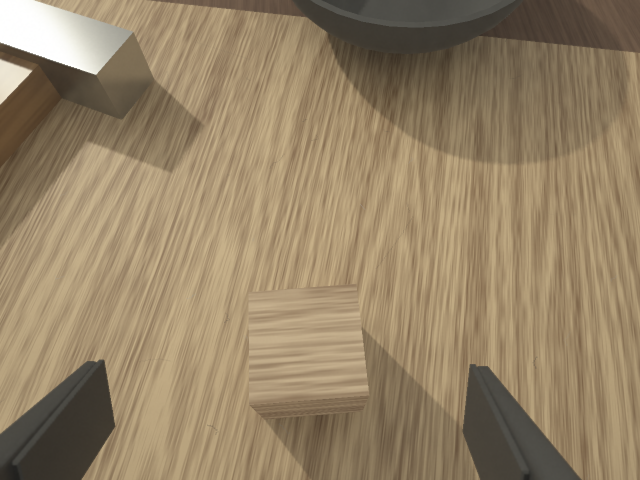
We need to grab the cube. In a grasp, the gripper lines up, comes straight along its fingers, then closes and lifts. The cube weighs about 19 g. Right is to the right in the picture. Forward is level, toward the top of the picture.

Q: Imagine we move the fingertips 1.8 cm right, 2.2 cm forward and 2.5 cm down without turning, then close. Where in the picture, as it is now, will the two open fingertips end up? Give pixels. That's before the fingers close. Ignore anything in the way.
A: (222, 329) and (496, 332)

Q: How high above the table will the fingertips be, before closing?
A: 2.8 cm

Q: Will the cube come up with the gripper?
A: Yes
